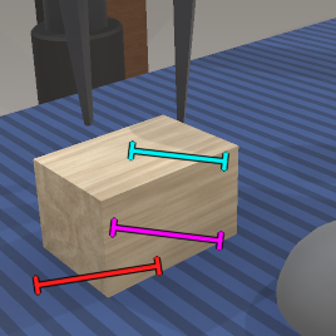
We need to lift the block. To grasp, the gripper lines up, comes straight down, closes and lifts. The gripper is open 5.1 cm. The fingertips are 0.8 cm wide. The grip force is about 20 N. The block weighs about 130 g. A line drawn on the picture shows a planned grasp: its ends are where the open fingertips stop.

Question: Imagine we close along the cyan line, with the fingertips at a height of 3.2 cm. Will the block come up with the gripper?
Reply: No.
